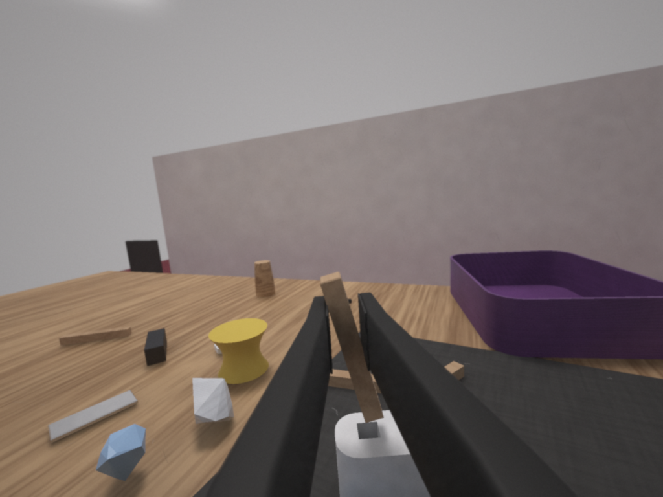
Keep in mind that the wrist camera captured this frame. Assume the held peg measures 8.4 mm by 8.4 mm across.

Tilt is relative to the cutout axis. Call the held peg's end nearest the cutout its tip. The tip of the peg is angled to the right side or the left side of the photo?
It is angled to the right side.
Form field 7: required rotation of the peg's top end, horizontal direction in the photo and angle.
Right, 12.2°
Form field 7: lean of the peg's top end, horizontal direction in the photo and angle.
Left, 12.2°
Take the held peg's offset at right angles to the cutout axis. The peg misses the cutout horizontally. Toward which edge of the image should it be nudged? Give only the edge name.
left
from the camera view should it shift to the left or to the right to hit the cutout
to the left
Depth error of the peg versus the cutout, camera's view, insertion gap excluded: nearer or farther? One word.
farther
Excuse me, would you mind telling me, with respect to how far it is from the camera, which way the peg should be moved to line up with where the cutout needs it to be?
Nearer the camera
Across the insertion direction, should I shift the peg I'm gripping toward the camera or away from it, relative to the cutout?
I should shift it toward the camera.
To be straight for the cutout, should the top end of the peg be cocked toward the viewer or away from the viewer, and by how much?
Away from the viewer, 4.5°
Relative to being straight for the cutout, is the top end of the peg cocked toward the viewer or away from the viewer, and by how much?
Toward the viewer, 4.5°
